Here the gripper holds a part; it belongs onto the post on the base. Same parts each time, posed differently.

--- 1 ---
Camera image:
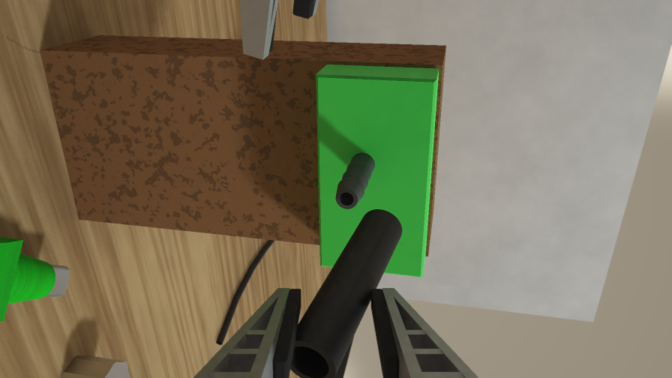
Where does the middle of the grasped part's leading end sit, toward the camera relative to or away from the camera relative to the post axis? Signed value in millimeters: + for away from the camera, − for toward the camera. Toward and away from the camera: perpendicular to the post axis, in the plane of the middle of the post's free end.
0.8
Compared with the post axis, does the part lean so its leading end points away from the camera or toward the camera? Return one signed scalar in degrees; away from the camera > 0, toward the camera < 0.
-9
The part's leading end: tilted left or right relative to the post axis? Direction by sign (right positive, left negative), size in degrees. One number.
7
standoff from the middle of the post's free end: 6.2 mm

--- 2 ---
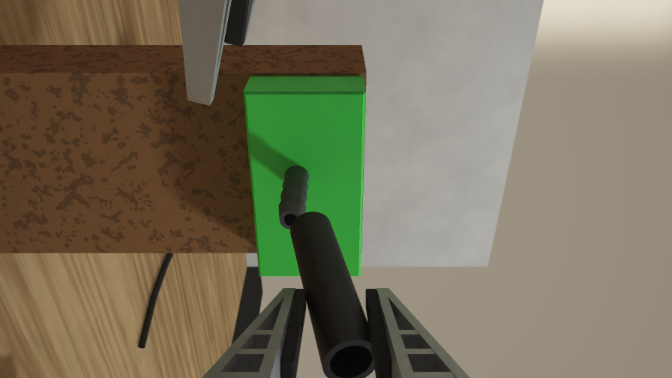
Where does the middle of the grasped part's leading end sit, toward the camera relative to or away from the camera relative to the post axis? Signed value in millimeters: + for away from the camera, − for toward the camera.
-1.0
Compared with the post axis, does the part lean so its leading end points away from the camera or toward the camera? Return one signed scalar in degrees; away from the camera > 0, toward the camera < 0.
2
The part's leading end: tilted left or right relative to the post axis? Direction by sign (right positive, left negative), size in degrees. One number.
-11
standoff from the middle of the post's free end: 5.0 mm
